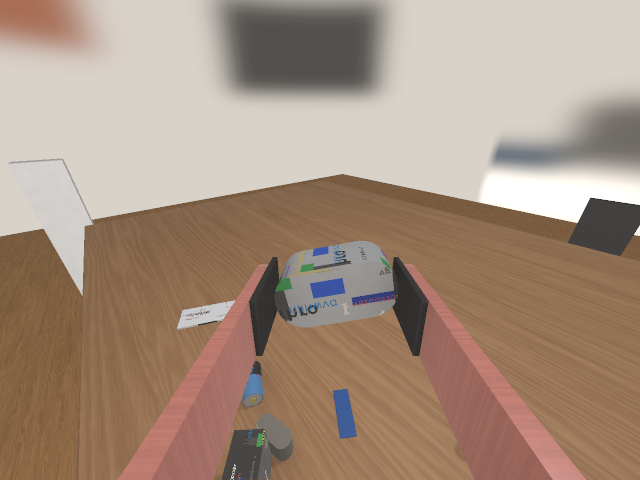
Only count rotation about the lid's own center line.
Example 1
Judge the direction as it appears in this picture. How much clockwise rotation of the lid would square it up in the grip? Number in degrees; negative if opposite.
11
